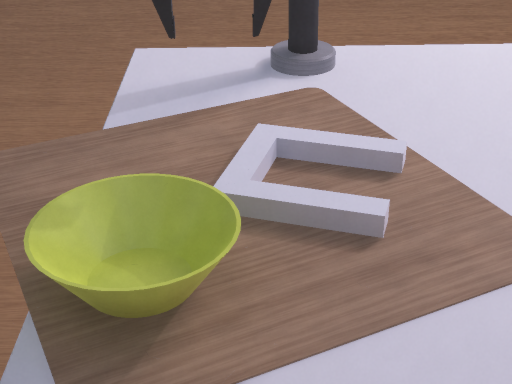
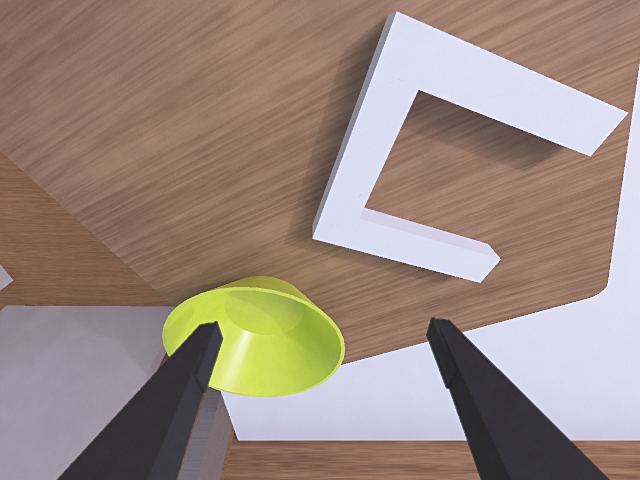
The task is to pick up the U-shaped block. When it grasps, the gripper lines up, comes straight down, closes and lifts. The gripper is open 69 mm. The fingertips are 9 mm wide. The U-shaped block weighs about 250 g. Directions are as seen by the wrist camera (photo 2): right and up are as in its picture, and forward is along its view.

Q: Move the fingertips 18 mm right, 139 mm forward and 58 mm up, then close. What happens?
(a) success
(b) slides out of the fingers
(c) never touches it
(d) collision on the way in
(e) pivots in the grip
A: a
